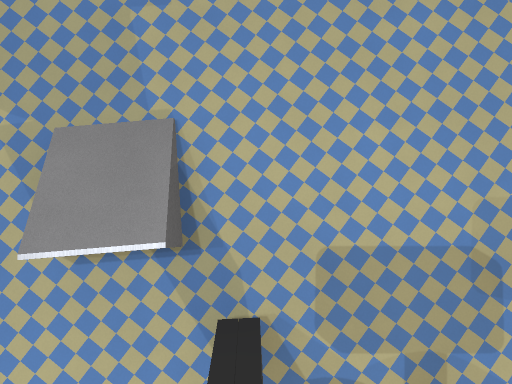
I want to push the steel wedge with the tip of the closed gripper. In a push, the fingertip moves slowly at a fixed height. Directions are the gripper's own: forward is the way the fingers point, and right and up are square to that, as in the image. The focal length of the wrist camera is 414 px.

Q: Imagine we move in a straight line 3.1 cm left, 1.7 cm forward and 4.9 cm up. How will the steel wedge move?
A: It slides, and turns counterclockwise by about 25° (seen from above).

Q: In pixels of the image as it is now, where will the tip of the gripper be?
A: (161, 219)
